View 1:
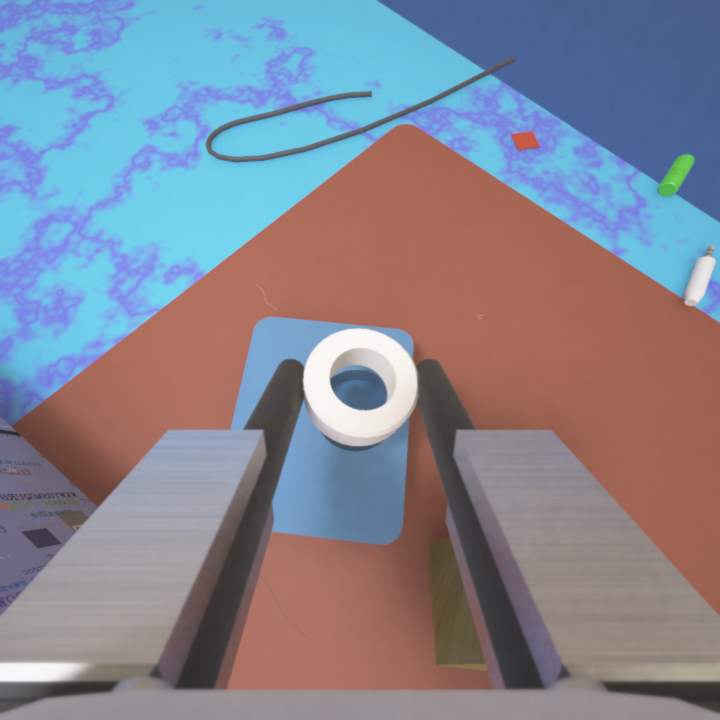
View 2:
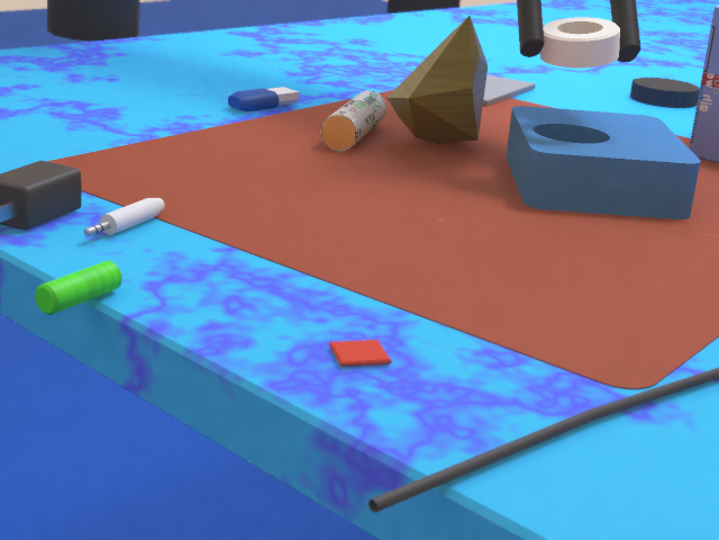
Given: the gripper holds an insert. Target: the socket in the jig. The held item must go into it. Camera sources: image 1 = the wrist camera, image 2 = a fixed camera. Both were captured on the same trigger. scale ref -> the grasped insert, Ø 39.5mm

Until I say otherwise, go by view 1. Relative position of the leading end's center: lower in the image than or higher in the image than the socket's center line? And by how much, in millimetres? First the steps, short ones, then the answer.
Leading end at x=357, y=392, socket at x=355, y=408
Gap along the axis ≈ 39.8 mm
Pushed straight in, it lands at x=357, y=413
Its miss has a component of 4.4 px toward the bottom of the picture
Scale that way ≈ 2.06 px/mm
Offset = 4.4 / 2.06 = 2.1 mm
So: lower, 2.1 mm
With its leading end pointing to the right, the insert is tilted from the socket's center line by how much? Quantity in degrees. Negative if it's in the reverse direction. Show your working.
Leading end at x=357, y=392
10 mm back along its center line: x=361, y=382
If it were straight, that would be at x=357, y=385
The difference has a component of 4.2 px to the right
At about 2.89 px/mm, that's 4.2 / 2.89 = 1.5 mm
Its upper end leans asin(1.5 / 10) = 9° that way, so its leading end points to the left
So: -9
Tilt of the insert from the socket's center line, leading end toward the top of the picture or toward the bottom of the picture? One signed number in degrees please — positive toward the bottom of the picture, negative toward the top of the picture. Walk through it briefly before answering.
Leading end at x=357, y=392
10 mm back along its center line: x=361, y=382
If it were straight, that would be at x=357, y=385
The difference has a component of 2.8 px toward the top of the picture
At about 2.79 px/mm, that's 2.8 / 2.79 = 1.0 mm
Its upper end leans asin(1.0 / 10) = 6° that way, so its leading end points toward the bottom of the picture
So: 6
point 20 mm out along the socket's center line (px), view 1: x=355, y=399
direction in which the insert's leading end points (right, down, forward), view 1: [-0.14, 0.43, 0.89]
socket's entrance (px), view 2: x=571, y=133
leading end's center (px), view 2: x=579, y=55
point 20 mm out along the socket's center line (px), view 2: x=576, y=95
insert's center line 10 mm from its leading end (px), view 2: x=579, y=36
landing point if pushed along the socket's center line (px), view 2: x=568, y=132
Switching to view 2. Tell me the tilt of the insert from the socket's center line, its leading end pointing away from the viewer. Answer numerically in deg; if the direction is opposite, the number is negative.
8
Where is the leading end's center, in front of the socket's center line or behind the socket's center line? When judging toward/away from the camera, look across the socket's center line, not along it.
behind
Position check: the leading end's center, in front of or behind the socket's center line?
behind
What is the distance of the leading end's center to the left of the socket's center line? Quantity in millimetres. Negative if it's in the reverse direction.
1.5
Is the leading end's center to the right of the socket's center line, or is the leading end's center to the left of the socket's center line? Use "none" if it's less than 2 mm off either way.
none
